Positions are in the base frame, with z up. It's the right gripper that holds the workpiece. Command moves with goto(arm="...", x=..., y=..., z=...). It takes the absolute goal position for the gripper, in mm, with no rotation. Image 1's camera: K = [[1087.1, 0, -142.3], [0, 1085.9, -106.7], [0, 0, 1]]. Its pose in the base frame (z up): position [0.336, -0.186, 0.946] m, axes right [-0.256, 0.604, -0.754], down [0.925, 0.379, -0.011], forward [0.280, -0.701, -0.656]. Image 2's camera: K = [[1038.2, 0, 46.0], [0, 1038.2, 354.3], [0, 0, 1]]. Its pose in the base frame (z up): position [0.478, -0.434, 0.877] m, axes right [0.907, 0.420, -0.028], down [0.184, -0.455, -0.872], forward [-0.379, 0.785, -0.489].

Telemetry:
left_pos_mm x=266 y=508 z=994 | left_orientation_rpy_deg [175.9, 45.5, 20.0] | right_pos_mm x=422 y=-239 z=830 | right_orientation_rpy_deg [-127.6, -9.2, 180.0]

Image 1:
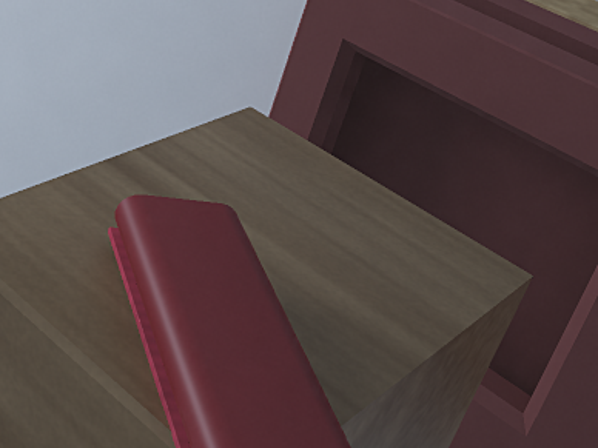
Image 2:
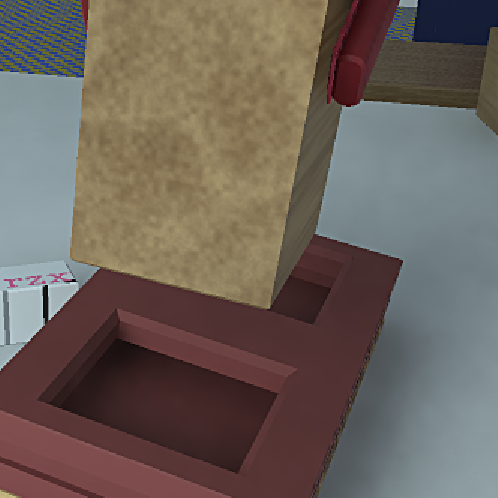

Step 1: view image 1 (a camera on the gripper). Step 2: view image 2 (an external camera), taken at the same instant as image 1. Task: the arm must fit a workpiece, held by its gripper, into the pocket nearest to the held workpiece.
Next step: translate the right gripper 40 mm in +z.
goto(arm="right", x=422, y=-239, z=870)
